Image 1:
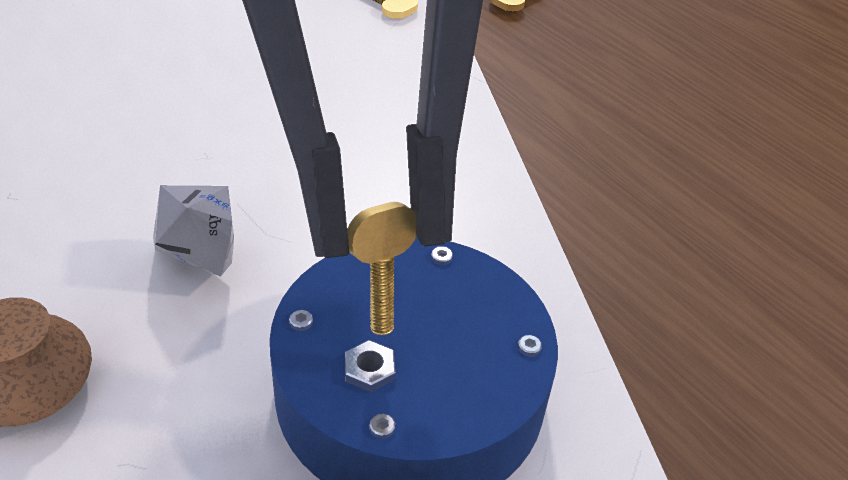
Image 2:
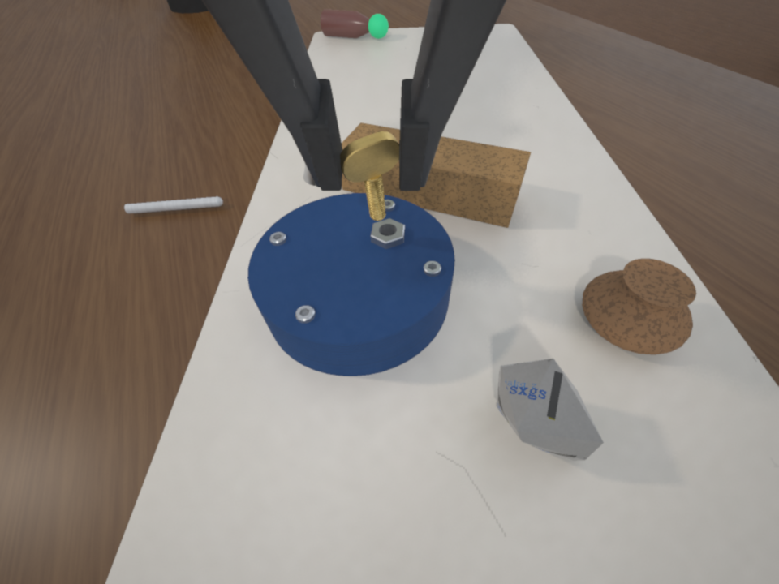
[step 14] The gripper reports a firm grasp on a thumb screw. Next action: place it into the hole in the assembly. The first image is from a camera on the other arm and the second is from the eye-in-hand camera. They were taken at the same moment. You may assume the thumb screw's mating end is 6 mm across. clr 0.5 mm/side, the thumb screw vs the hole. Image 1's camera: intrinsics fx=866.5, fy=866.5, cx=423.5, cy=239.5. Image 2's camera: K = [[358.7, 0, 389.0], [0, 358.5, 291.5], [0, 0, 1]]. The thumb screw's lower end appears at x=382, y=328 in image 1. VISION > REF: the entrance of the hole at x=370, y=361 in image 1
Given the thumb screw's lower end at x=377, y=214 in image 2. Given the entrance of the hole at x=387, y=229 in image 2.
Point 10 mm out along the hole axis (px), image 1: x=370, y=335
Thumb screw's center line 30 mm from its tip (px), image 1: x=382, y=223
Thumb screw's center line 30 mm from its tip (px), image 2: x=369, y=152
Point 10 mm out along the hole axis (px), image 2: x=386, y=209
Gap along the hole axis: 9 mm
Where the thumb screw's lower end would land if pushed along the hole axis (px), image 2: x=379, y=234
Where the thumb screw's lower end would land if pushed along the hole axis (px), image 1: x=381, y=352
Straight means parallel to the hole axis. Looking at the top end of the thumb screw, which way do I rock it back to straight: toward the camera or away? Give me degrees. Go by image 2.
Away from the camera, 15.2°
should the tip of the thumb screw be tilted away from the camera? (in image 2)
no
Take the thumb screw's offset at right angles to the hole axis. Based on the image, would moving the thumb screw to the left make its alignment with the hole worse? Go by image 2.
Yes
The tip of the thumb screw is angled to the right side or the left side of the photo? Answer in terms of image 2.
It is angled to the right side.
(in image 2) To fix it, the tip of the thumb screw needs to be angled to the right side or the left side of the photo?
It needs to be angled to the left side.
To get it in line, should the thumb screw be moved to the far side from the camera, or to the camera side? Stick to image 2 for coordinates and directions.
To the far side from the camera, 2 mm.
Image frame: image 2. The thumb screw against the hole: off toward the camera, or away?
toward the camera
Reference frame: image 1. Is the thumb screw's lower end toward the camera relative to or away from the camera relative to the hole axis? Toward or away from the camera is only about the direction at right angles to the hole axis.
Away
